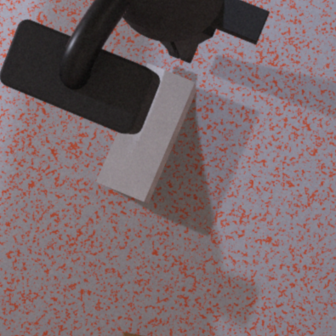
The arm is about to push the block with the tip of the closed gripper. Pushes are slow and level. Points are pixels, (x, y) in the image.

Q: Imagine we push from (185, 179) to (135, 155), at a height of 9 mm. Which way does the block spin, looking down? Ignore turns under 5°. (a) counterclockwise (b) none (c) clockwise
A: c

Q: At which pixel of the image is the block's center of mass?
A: (148, 134)
